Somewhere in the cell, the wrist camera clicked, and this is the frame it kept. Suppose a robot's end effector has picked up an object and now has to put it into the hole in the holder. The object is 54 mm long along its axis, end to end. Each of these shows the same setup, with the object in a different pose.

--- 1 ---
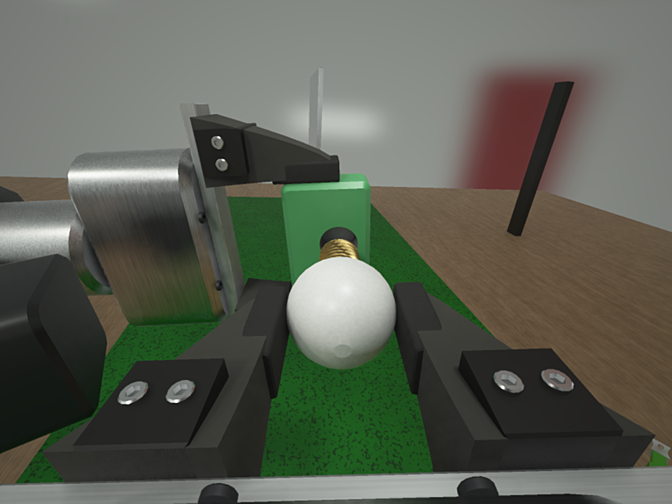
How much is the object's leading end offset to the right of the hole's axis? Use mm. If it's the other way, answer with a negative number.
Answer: 0.0
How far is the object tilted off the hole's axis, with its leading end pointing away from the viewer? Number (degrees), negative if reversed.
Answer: 0
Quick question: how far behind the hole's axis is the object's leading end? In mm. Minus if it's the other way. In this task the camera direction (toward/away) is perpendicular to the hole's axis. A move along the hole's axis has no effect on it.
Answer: 0.0
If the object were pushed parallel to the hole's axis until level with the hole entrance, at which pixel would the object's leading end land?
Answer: (338, 244)
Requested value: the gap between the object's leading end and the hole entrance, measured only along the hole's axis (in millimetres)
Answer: 11.4 mm

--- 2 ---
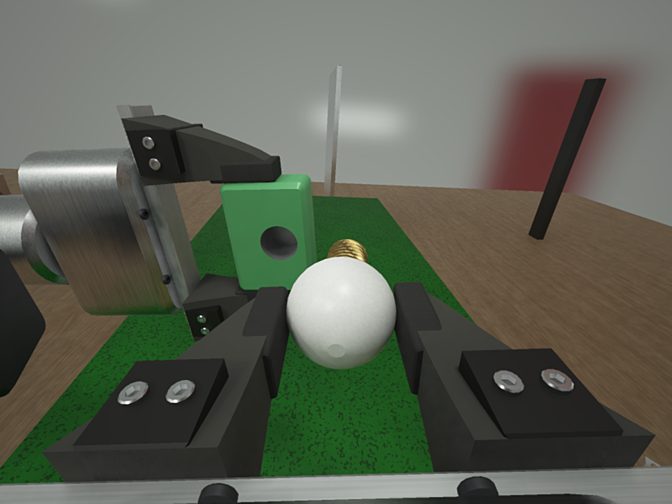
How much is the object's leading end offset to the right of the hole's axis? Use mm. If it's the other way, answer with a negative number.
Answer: 30.9
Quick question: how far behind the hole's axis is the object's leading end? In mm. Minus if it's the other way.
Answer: -10.0
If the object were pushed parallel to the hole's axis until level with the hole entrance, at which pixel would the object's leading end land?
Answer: (348, 244)
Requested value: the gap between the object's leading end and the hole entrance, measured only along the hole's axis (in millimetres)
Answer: 12.0 mm

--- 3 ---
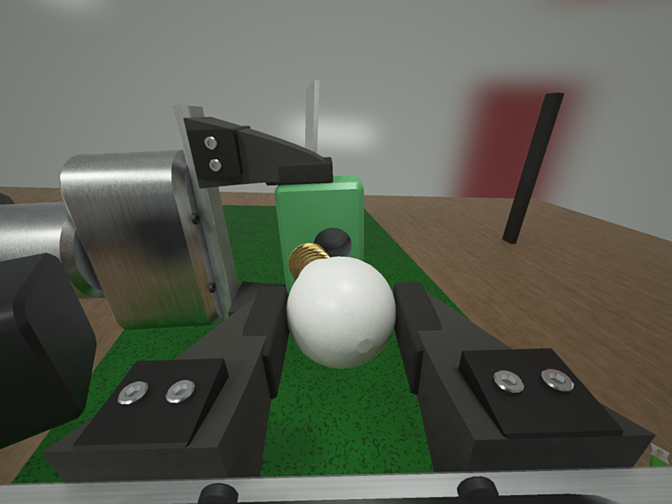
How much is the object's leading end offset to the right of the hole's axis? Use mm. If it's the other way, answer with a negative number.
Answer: -10.7
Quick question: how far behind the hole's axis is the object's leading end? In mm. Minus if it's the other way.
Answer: 1.6
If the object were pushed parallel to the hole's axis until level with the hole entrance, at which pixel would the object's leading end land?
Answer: (309, 247)
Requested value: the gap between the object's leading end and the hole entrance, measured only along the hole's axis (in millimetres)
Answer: 13.4 mm

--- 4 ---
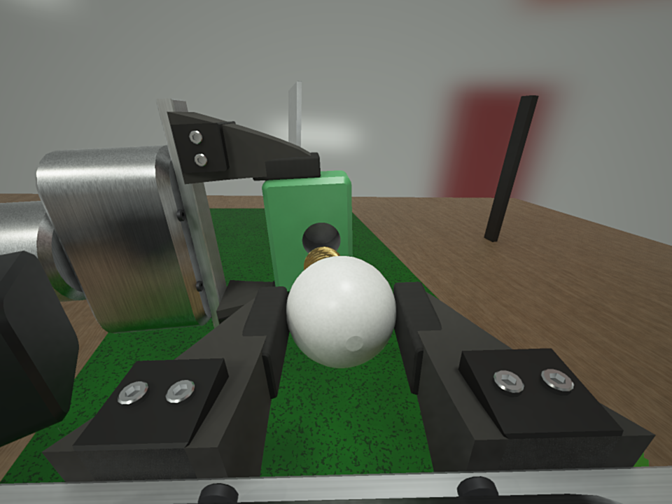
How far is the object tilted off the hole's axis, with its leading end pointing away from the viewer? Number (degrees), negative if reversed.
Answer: 4
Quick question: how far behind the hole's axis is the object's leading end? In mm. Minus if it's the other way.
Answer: 5.6
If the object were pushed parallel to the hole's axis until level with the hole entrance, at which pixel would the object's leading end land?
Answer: (321, 251)
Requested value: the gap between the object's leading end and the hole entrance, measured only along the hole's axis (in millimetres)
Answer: 13.0 mm

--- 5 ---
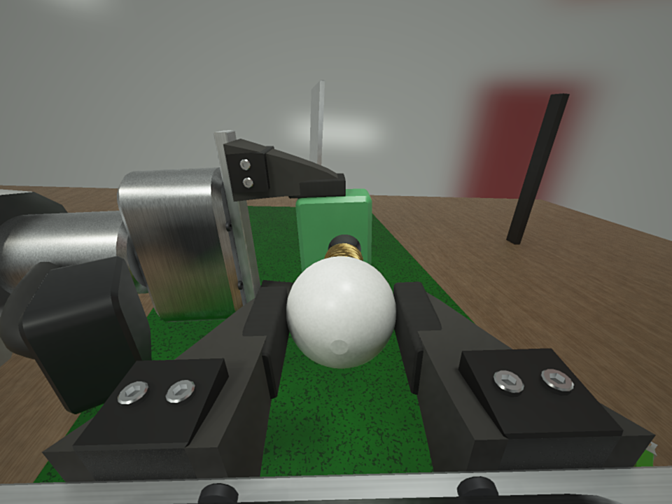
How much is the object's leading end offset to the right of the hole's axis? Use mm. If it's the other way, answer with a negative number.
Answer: -0.8
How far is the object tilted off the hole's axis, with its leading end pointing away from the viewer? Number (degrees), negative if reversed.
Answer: 2
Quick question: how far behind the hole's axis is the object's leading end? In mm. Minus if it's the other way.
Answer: -8.9
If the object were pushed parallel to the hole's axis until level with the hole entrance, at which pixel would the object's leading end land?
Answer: (341, 234)
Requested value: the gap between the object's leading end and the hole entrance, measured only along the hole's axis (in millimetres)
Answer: 30.2 mm

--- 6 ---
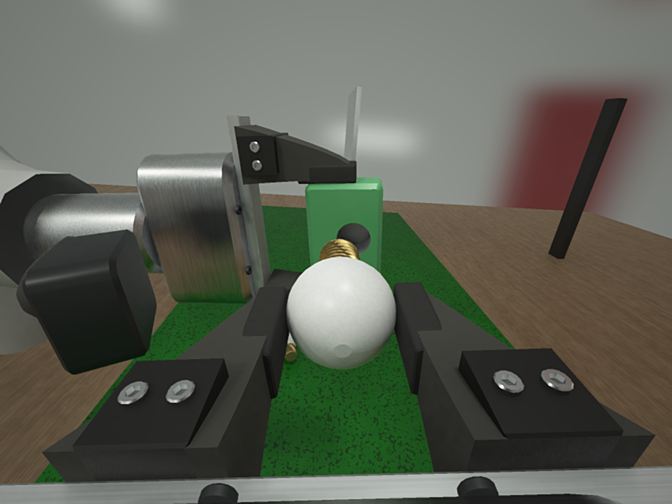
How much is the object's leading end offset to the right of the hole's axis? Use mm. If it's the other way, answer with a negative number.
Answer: -5.1
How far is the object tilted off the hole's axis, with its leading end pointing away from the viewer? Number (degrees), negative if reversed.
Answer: -2
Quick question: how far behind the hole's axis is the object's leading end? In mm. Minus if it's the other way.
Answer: -2.8
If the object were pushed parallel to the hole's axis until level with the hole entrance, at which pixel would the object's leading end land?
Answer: (344, 232)
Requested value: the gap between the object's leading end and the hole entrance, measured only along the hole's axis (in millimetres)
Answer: 29.1 mm
